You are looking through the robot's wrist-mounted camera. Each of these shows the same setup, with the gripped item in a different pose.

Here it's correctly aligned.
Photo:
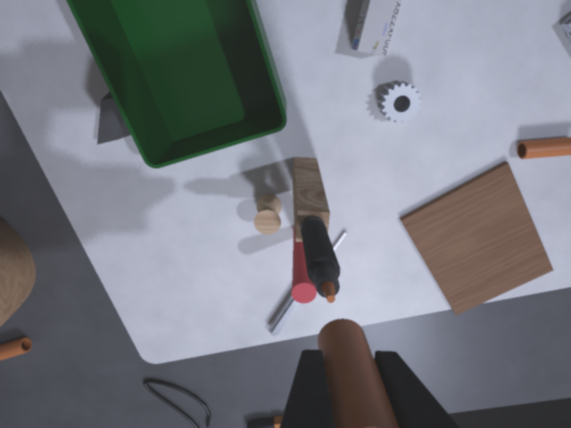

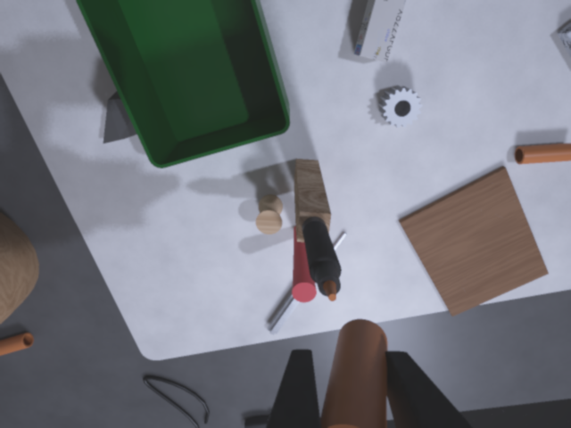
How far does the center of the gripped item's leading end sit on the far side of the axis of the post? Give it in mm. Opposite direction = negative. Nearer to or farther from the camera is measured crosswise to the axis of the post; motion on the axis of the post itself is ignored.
-0.6

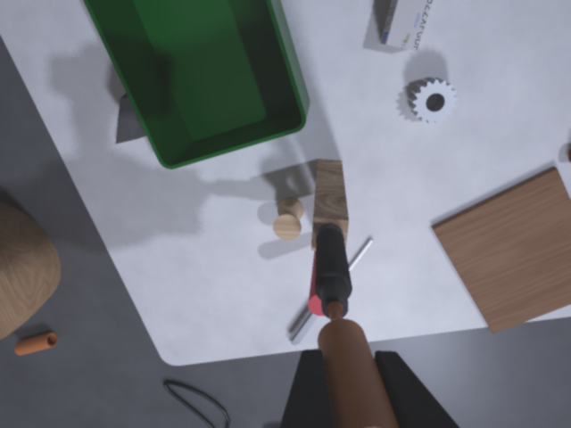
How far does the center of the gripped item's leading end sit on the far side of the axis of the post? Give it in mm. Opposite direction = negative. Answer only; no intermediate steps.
+1.2
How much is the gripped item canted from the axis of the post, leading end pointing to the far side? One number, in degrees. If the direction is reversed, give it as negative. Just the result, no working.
-1
